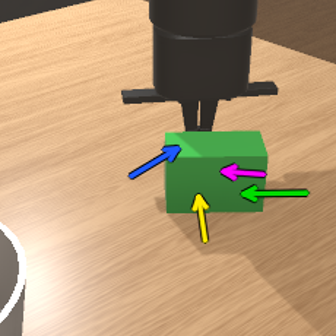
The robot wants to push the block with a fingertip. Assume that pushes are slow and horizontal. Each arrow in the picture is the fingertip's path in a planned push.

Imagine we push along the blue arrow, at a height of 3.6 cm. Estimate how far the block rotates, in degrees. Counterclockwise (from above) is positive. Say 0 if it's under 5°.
-20
